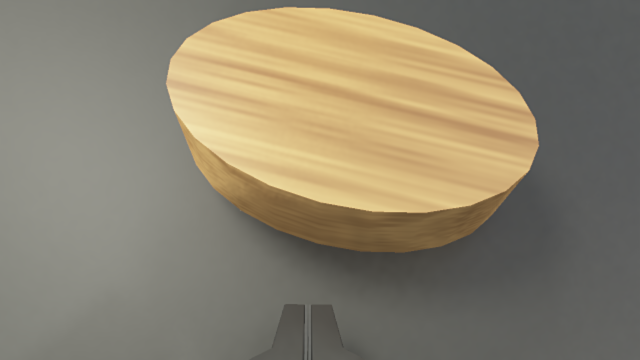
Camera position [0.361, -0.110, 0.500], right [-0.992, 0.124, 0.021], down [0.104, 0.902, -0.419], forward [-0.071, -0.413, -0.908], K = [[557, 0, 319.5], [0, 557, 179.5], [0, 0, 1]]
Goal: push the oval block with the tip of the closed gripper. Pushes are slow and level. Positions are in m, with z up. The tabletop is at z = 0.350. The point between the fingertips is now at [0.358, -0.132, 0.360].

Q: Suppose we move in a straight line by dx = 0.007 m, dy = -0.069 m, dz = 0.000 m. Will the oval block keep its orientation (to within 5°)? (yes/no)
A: no
